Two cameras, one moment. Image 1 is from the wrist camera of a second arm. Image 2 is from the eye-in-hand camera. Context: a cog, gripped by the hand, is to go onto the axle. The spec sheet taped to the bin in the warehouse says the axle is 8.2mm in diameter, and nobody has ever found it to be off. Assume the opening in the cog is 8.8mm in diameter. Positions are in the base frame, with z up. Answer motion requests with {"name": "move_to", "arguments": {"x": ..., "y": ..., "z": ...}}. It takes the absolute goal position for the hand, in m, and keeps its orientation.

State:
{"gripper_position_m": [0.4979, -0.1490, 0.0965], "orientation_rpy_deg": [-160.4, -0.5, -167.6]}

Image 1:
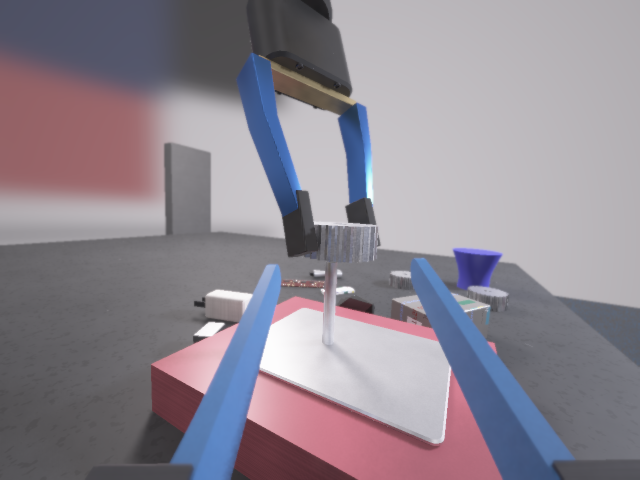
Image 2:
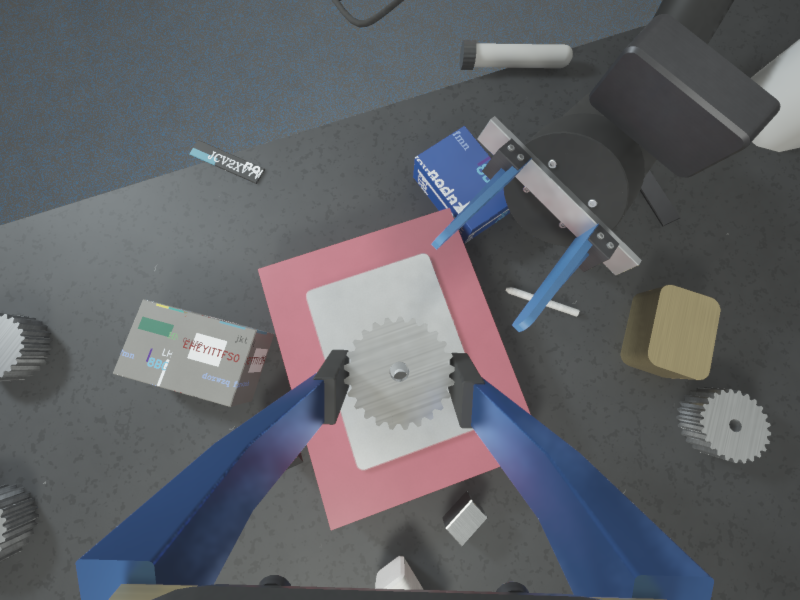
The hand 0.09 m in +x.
{"name": "move_to", "arguments": {"x": 0.5879, "y": -0.1490, "z": 0.0965}}
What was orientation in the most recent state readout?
[-160.4, -0.5, -167.6]
